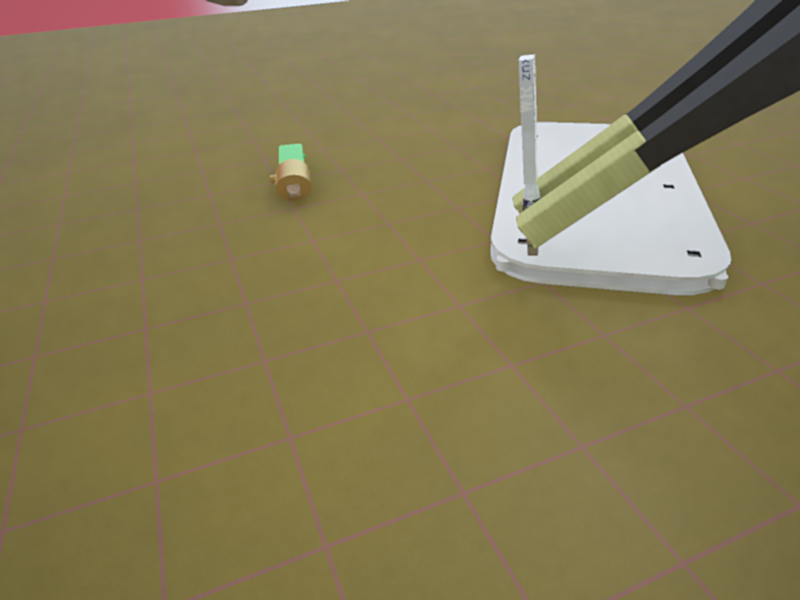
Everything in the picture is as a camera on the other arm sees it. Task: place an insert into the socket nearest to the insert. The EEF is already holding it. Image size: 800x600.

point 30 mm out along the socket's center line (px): [531, 159]
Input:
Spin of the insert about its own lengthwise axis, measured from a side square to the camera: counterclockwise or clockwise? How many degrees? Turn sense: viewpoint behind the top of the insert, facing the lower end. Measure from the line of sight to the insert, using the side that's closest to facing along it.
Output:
Unclear from this view: probably between 37.0° clockwise and 6.0° counterclockwise. I'd look again from closer, or from another side.
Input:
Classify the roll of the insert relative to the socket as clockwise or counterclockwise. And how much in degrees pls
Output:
Hard to tell from this view: probably between 40.0° clockwise and 3.0° counterclockwise. I'd look again from closer, or from another side.
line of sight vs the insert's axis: 61.9°
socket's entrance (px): [523, 241]
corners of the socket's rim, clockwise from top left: [518, 238], [529, 239], [529, 244], [517, 243]
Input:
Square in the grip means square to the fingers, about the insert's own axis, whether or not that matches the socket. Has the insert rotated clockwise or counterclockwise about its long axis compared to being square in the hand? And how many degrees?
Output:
Can't tell exactly from this view: somewhere between 22.0° clockwise and 21.0° counterclockwise. I'd look again from closer, or from another side.
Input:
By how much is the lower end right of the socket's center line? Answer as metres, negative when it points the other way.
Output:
0.0035
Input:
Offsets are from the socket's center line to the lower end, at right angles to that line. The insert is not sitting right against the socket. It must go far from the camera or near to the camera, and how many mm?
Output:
Far from the camera, by 13.4 mm.
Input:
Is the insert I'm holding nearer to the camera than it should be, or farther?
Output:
It's nearer than it should be.
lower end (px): [533, 253]
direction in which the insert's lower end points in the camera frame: [0.15, 0.84, 0.52]
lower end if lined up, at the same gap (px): [524, 233]
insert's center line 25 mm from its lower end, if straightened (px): [541, 182]
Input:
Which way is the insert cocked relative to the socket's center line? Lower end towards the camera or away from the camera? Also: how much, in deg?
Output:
2.0° towards
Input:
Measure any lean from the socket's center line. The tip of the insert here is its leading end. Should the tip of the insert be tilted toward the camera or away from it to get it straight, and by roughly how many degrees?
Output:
Away from the camera, 2.0°
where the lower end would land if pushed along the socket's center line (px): [532, 261]
